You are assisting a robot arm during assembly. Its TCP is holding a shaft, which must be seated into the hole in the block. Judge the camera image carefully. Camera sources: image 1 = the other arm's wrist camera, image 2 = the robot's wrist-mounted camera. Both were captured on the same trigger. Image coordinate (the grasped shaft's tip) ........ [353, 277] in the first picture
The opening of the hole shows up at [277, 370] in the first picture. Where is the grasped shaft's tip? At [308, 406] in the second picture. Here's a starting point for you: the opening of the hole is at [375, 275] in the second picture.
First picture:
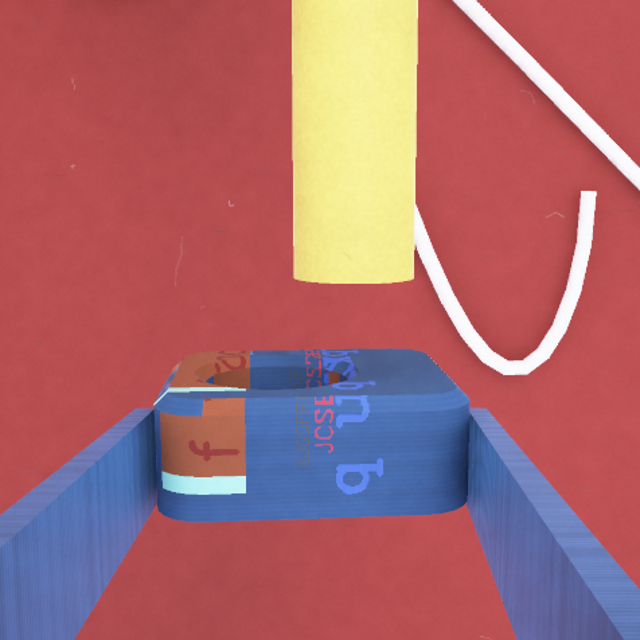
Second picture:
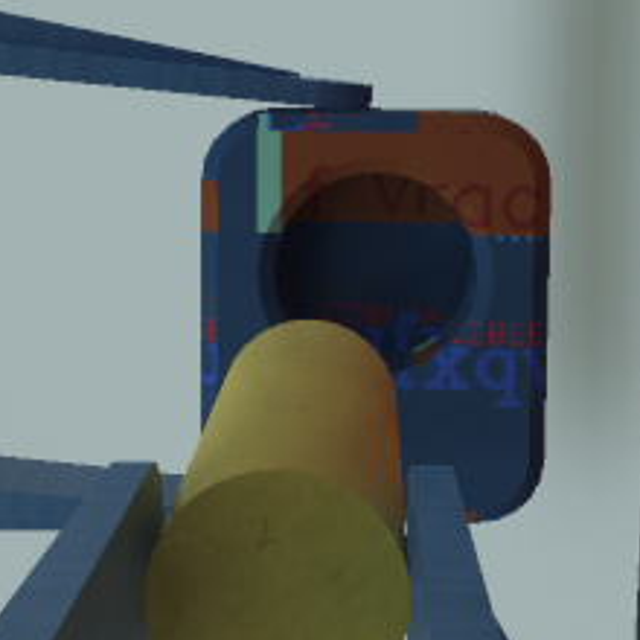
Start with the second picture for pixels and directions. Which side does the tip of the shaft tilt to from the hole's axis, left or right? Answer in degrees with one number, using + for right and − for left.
0.0
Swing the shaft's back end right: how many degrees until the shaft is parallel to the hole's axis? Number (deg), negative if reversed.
0.0
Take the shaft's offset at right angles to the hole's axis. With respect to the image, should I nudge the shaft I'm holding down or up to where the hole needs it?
up
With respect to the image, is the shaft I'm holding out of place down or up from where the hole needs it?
down
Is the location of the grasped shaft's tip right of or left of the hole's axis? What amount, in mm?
6.4 mm left
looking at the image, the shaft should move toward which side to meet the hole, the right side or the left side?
the right side
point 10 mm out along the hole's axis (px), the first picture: [276, 304]
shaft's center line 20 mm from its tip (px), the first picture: [354, 131]
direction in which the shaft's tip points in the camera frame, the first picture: [0.00, 0.99, 0.16]
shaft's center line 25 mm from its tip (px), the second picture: [299, 467]
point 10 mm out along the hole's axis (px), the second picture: [376, 289]
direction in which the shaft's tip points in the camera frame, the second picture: [0.02, -0.11, 0.99]
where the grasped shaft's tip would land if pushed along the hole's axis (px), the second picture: [313, 378]
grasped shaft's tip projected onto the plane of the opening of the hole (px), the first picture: [353, 378]
